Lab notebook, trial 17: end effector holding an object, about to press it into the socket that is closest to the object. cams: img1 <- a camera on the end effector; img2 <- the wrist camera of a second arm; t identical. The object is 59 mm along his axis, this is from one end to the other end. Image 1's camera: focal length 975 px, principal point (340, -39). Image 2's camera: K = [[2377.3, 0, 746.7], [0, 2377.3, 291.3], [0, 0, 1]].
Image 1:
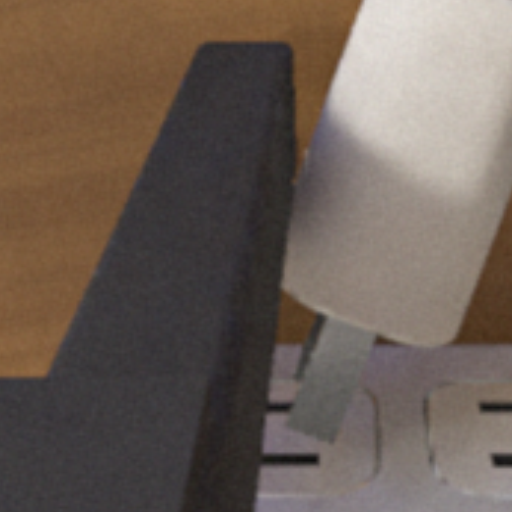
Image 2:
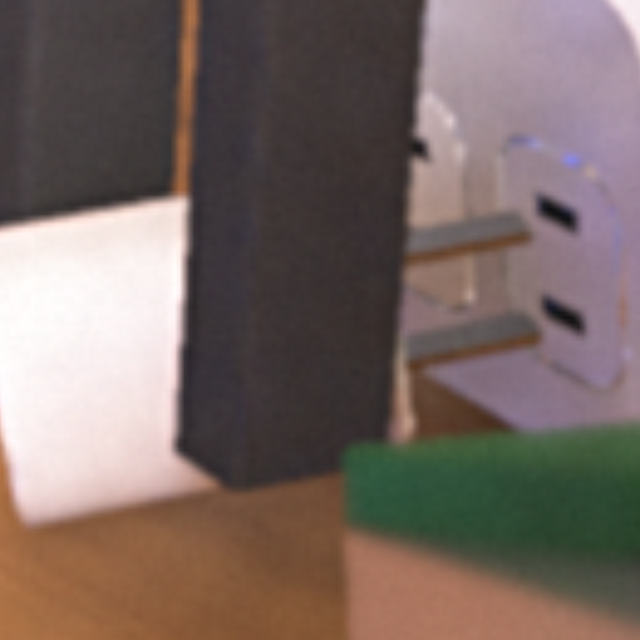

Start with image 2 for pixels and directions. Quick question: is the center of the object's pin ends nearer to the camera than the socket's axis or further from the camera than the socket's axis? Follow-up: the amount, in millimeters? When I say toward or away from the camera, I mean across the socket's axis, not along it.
3.0 mm further
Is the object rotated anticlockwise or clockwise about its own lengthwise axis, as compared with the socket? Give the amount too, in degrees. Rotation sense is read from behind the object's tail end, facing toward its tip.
1° anticlockwise
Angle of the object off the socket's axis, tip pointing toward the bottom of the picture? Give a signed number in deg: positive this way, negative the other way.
+9
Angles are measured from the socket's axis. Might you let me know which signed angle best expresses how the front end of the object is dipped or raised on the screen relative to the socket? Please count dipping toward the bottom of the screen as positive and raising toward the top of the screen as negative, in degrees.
+9°
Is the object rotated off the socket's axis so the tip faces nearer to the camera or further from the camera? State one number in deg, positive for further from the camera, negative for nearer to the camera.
-19
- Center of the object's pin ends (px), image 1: (311, 409)
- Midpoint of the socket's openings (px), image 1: (291, 432)
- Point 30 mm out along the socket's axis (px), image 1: (287, 201)
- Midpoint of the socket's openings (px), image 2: (560, 265)
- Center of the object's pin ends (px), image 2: (532, 276)
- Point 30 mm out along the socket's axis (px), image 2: (334, 350)
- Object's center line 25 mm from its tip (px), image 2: (313, 319)
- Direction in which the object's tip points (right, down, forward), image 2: [0.94, -0.19, 0.30]
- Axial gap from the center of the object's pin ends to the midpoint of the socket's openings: 2.2 mm
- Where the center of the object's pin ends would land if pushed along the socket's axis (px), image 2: (547, 270)
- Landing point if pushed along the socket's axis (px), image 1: (311, 425)
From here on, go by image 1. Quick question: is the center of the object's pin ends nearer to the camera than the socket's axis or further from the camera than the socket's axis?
Further
